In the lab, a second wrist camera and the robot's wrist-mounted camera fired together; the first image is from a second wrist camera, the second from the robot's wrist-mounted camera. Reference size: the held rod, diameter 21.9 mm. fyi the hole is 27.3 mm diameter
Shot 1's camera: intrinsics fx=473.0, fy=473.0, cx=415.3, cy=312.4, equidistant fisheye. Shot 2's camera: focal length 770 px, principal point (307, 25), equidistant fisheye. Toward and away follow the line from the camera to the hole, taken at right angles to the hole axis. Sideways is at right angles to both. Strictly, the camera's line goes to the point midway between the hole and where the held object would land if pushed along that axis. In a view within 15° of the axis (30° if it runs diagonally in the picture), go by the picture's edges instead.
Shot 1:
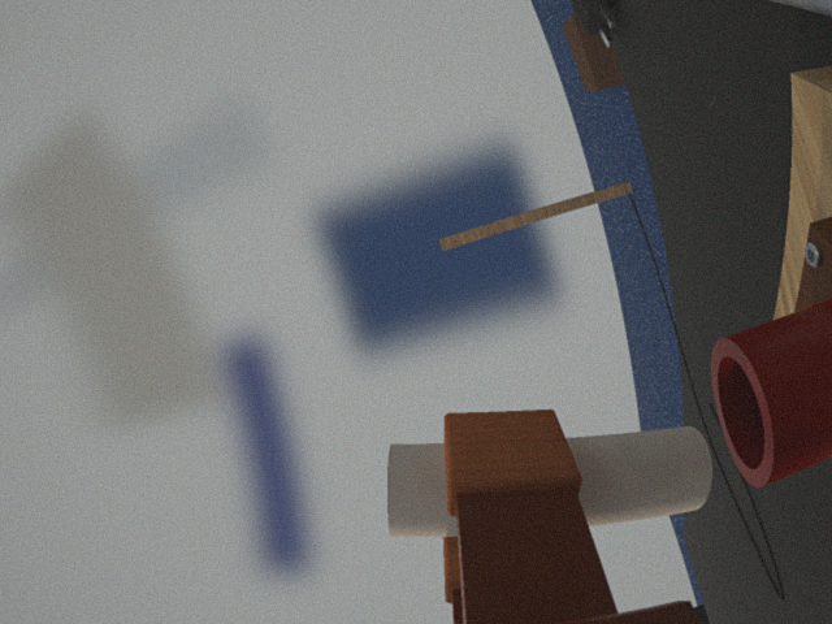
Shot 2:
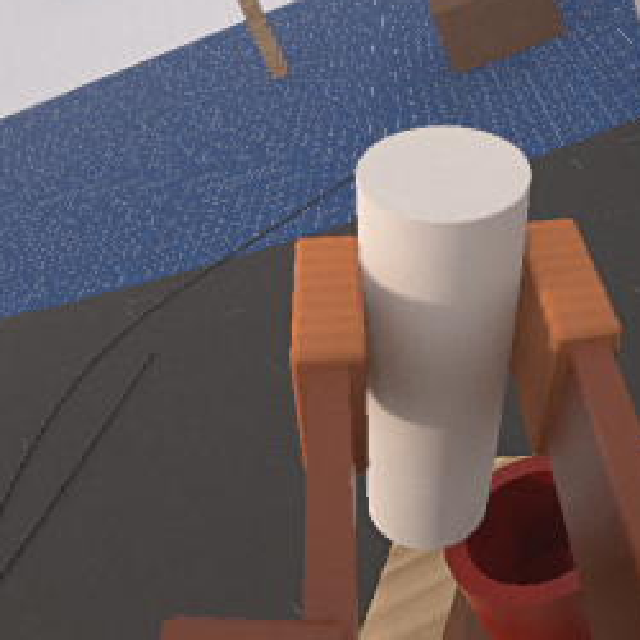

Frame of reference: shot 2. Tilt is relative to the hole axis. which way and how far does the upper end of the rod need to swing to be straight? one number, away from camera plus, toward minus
+11°
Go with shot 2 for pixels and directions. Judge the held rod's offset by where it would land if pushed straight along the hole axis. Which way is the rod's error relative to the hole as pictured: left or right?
Left
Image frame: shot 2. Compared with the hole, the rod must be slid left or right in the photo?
Right
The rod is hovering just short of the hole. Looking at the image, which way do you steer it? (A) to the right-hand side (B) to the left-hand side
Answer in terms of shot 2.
A
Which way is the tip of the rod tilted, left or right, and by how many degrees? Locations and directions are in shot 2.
Left, 17 degrees
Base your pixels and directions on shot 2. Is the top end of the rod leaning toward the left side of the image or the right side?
Right side
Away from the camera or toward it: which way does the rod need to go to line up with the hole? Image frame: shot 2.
toward
